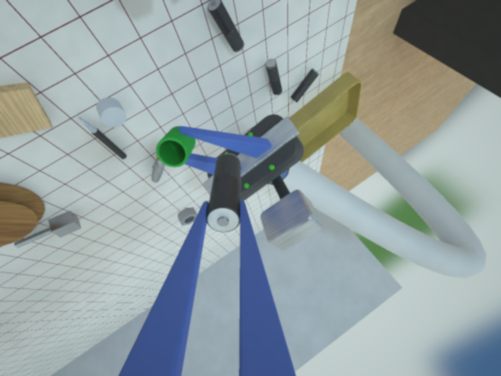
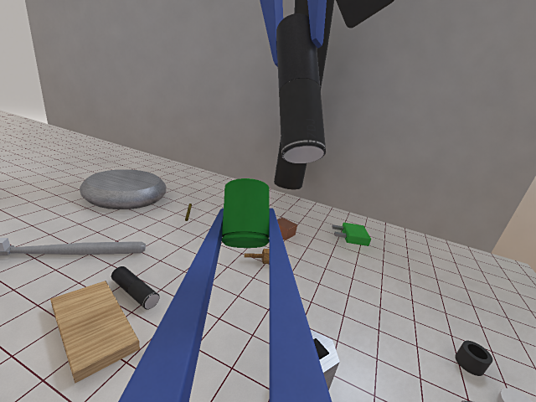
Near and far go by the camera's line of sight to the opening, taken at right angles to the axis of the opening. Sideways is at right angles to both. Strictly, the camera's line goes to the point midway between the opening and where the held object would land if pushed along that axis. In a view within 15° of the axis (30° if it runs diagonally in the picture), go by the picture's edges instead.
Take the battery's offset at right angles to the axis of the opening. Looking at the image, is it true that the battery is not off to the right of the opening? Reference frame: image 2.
No
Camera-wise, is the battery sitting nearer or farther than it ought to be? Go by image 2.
nearer
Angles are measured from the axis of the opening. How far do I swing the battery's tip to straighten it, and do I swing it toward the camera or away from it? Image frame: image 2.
4°, toward the camera
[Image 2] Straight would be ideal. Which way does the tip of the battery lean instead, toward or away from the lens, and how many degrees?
Away from the lens, 4°
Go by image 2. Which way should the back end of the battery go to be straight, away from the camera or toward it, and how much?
Away from the camera, 4 degrees.
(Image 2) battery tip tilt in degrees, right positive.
2
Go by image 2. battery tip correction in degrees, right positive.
-2
